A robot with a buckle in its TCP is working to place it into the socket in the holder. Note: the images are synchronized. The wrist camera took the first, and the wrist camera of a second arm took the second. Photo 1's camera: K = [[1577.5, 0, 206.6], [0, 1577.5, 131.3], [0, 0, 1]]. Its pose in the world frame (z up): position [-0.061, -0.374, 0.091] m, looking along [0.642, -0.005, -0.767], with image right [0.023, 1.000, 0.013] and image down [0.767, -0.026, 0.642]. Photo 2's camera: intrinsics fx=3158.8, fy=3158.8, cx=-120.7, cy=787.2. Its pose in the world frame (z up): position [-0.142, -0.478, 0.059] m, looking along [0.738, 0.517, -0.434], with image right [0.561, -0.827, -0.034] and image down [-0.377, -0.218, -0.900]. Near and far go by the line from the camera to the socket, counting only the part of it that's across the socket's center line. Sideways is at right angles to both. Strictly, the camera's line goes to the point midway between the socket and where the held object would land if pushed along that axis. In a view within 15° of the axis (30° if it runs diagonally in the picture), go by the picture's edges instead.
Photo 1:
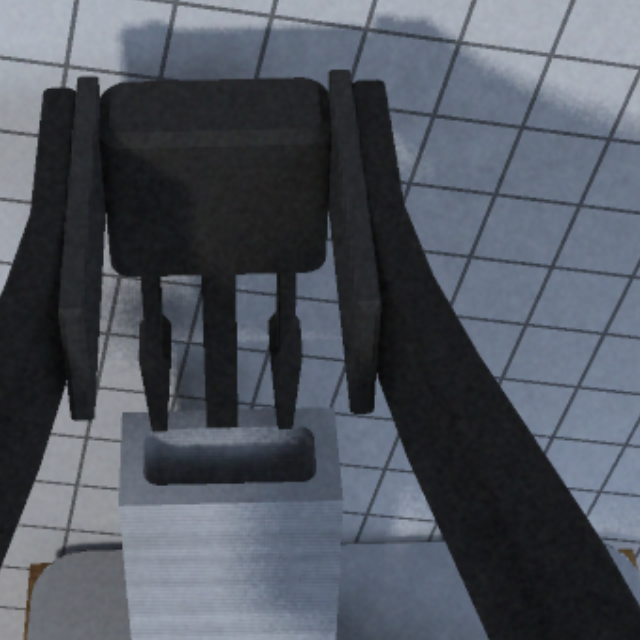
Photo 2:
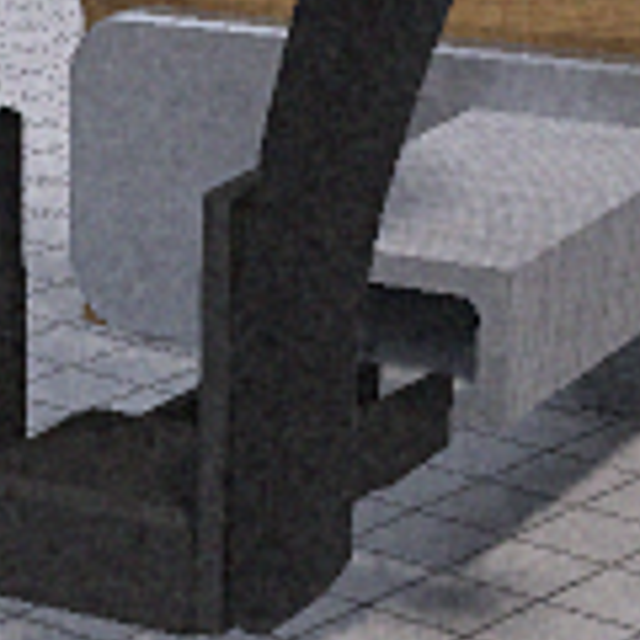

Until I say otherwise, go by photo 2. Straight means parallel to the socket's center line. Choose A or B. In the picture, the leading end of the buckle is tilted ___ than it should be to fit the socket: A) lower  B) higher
A
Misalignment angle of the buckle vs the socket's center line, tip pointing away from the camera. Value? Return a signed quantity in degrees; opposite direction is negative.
1
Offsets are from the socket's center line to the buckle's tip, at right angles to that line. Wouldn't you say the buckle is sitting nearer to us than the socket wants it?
No
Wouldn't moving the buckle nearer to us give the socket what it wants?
Yes
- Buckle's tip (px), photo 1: [221, 408]
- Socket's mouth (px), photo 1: [229, 455]
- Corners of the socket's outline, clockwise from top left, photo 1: [144, 429], [313, 425], [317, 481], [143, 485]
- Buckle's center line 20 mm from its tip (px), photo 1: [218, 284]
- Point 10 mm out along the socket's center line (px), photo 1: [228, 393]
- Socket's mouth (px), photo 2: [368, 328]
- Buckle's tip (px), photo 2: [362, 394]
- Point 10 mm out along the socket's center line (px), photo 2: [309, 364]
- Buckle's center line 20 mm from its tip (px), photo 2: [239, 462]
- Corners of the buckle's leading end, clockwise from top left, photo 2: [276, 343], [454, 372], [449, 447], [273, 416]
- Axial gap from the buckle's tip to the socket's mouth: 2 mm
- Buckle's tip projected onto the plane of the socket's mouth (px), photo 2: [374, 387]
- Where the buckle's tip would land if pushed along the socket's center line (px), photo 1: [222, 421]
